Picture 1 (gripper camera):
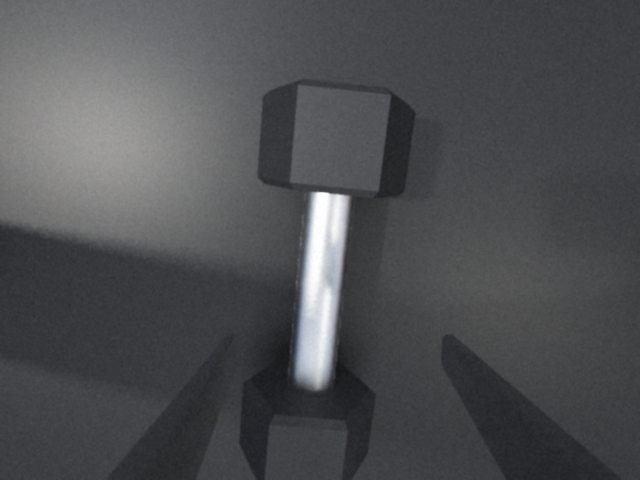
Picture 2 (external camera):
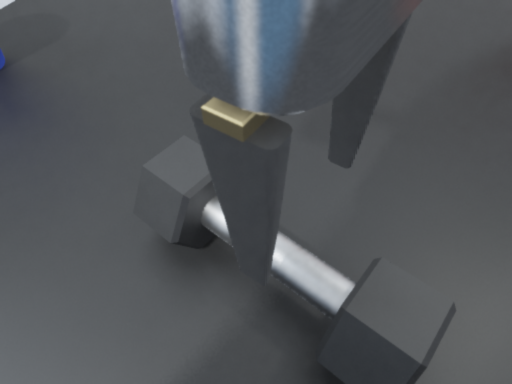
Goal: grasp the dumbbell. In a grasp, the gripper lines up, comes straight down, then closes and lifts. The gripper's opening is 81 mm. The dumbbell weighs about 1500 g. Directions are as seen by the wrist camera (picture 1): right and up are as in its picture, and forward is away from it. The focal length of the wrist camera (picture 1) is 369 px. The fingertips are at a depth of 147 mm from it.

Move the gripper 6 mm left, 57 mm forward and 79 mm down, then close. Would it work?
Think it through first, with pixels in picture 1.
Open fingertips: (249, 460) and (395, 461)
Their height above the table: 27 mm
Way in: clear.
The fingers overlap it by 30 mm from their tips.
They only catch its edge, so the first finger pushes it aside.
Answer: No
